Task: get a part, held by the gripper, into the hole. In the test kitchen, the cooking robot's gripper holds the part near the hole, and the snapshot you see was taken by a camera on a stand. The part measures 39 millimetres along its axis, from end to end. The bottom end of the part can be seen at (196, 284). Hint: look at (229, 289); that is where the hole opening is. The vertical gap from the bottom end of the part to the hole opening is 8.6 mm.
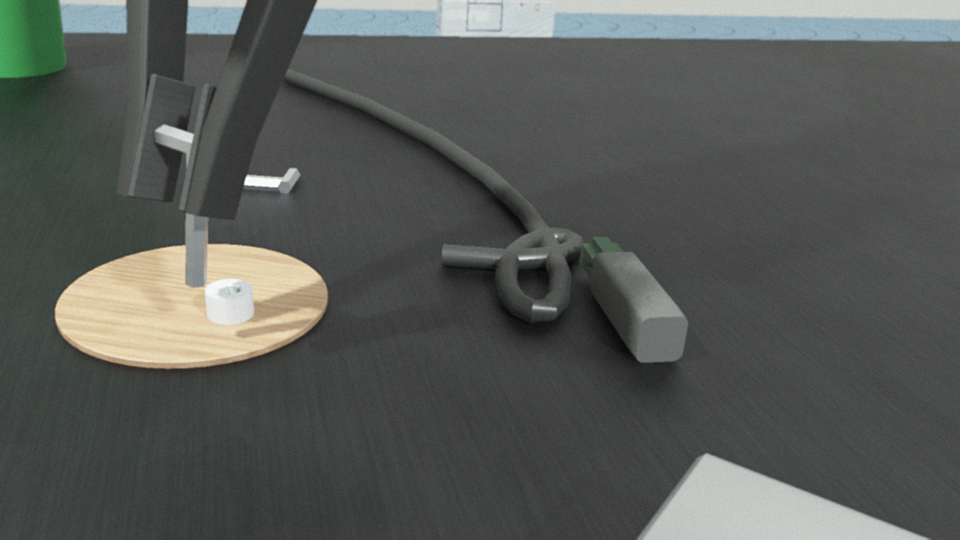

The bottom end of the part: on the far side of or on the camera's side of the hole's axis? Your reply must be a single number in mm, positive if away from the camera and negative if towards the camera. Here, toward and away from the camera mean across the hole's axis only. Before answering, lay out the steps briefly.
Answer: Tip at (196, 284), hole at (229, 289)
Gap along the axis ≈ 8.6 mm
Pushed straight in, it lands at (198, 315)
Its miss has a component of 23.5 px towards the camera
Scale that way ≈ 1.71 px/mm
Offset = 23.5 / 1.71 = 13.7 mm
So: -13.7
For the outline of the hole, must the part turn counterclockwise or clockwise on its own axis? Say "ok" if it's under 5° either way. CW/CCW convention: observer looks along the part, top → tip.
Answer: Counterclockwise
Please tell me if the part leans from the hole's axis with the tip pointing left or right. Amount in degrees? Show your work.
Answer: Tip at (196, 284)
10 mm back along its center line: (196, 247)
If it were straight, that would be at (193, 248)
The difference has a component of 3.5 px right
At about 4.24 px/mm, that's 3.5 / 4.24 = 0.8 mm
Its top leans asin(0.8 / 10) = 5° that way, so its tip points left
So: Left, 5°
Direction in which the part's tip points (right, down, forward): [-0.13, 0.92, 0.38]
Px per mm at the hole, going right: 3.8
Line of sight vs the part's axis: 65°
